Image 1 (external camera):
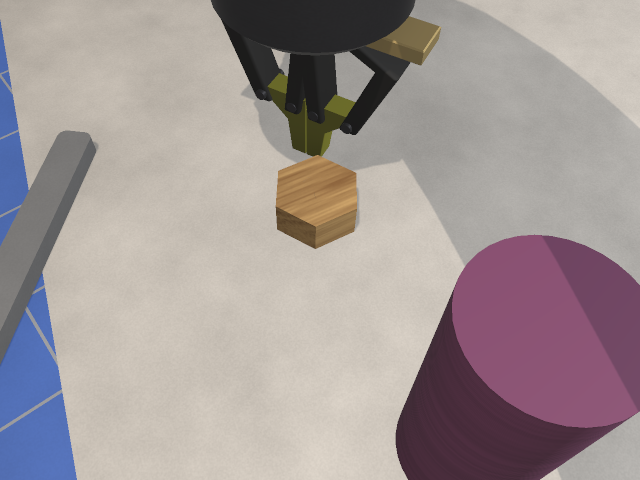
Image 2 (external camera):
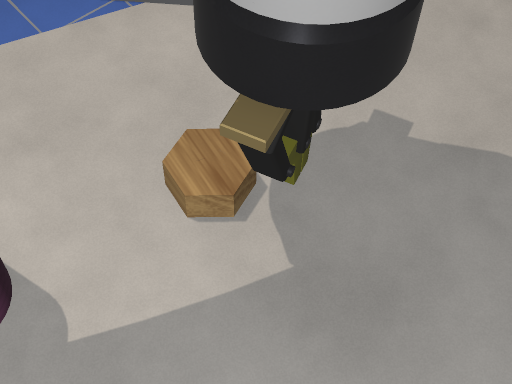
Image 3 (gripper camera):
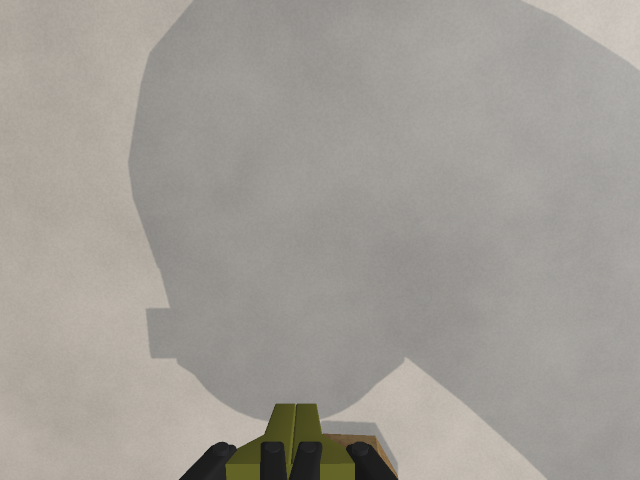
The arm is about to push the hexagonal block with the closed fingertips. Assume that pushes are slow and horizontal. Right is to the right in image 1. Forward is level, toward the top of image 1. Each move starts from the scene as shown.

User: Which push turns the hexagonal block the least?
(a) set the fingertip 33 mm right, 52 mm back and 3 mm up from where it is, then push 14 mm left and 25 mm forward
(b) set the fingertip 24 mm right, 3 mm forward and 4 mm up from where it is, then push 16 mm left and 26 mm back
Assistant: (b)
